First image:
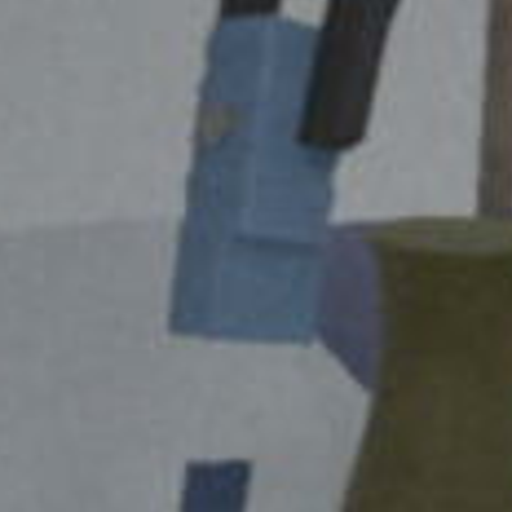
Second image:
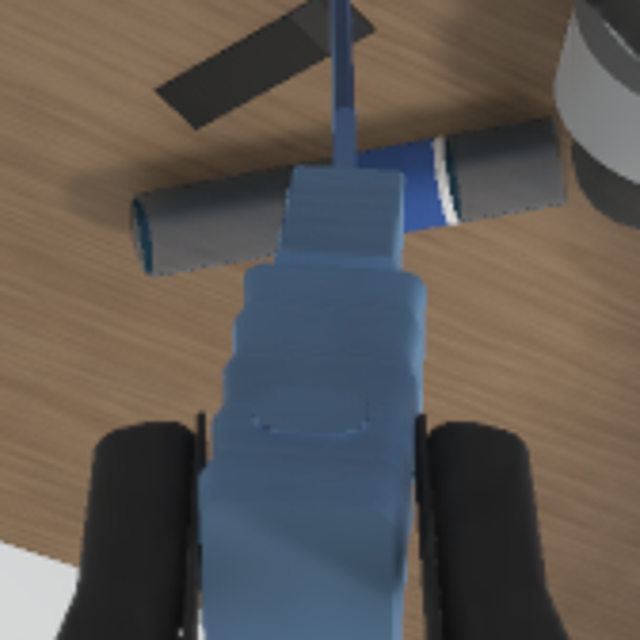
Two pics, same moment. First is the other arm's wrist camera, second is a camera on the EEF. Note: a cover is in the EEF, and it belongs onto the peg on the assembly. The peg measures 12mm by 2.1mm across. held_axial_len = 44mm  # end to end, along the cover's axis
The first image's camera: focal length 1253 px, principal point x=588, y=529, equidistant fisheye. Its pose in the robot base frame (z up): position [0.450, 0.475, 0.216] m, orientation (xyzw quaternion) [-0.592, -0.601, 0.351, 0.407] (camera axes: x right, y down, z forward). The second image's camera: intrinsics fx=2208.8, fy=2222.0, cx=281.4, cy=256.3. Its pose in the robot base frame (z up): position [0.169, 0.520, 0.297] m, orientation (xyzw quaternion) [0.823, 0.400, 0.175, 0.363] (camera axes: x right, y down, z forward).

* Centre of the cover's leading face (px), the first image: x=241, y=339
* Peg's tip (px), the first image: x=220, y=462
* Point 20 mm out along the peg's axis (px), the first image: x=244, y=322
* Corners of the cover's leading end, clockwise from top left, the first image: x=164, y=332, x=270, y=339, x=315, y=346, x=208, y=339
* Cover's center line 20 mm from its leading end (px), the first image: x=259, y=196
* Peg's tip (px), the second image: x=344, y=162
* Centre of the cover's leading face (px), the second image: x=347, y=263
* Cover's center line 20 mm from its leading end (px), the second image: x=327, y=397
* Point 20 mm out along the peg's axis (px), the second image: x=348, y=278
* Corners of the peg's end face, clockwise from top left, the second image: x=333, y=108, x=355, y=107, x=355, y=215, x=334, y=215
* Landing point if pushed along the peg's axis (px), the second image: x=344, y=161
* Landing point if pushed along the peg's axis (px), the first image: x=220, y=462
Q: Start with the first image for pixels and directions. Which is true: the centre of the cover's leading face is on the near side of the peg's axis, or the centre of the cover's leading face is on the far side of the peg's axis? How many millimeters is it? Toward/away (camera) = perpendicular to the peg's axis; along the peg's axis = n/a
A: 0 mm
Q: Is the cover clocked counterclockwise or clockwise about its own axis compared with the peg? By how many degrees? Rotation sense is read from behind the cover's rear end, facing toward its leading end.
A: 1° clockwise
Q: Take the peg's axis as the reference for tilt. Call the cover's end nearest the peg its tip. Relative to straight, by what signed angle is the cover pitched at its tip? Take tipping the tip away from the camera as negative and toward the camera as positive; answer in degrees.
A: +4°
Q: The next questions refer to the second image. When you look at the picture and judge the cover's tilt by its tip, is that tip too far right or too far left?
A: The tip is too far right.
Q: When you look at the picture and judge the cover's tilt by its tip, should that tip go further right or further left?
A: The tip should go further left.
